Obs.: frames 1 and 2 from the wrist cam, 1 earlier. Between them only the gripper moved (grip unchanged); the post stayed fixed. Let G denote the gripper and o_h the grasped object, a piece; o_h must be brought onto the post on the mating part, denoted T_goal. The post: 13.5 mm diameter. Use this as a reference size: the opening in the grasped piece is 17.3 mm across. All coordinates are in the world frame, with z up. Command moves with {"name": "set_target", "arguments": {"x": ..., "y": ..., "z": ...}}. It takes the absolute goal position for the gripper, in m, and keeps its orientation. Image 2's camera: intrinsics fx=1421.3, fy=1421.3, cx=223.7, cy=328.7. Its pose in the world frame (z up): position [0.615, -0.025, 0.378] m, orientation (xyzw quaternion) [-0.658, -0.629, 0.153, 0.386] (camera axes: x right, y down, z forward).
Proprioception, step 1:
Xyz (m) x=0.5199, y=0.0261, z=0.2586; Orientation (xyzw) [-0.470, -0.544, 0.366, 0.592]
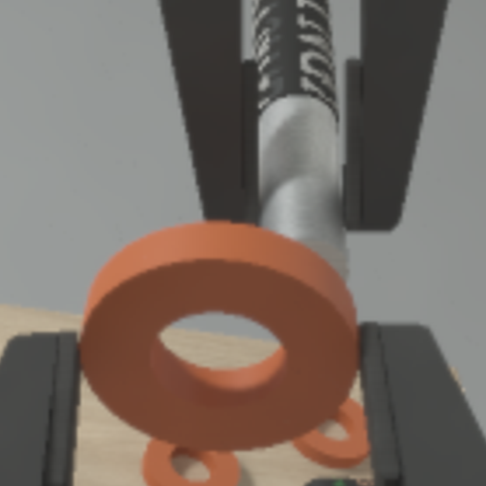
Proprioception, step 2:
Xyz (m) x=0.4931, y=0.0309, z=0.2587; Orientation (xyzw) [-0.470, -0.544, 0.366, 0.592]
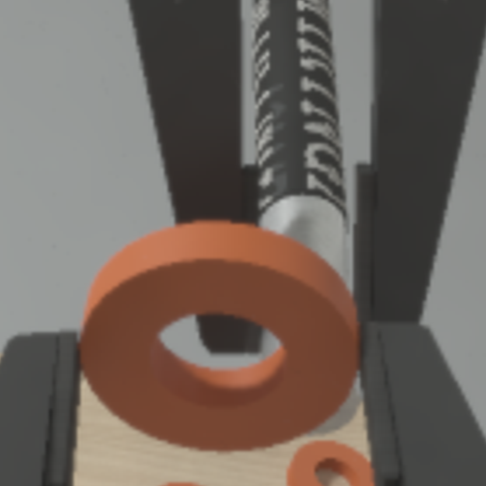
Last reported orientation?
[-0.470, -0.544, 0.366, 0.592]
